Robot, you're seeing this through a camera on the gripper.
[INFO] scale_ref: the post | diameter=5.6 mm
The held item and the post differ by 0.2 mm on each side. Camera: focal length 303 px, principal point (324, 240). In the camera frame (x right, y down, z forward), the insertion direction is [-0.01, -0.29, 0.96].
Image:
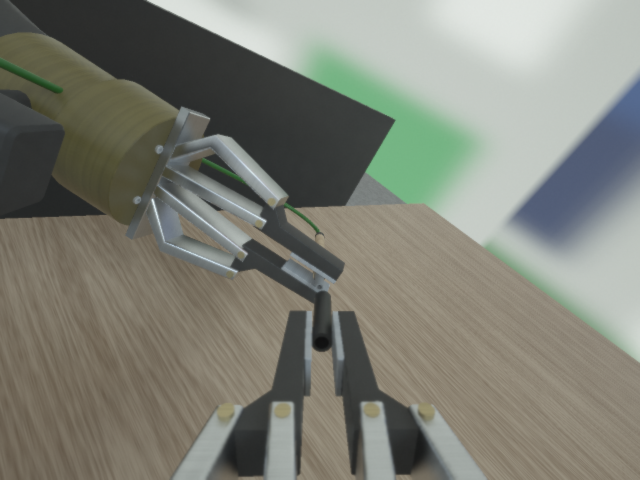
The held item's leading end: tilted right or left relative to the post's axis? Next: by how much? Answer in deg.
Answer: right, 1°
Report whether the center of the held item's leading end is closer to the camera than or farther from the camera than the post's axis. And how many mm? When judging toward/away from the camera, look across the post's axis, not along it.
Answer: farther, 2.4 mm
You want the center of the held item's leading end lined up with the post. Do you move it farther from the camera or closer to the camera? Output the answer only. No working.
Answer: closer
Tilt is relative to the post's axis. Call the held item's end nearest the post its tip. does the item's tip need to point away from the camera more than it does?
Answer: no
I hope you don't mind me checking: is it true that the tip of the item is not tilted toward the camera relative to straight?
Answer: Yes
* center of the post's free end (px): (319, 287)
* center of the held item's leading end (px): (322, 297)
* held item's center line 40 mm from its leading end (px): (321, 339)
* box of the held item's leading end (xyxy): [314, 290, 331, 305]
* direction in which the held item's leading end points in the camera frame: [0.01, -0.26, 0.97]
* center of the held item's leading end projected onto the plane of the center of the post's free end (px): (322, 291)
